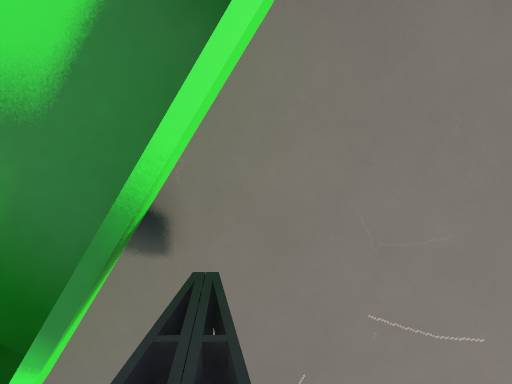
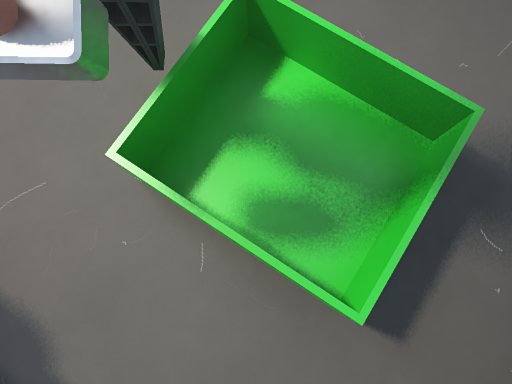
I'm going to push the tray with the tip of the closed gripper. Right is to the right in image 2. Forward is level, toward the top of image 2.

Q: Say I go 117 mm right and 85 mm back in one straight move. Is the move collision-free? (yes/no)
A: no
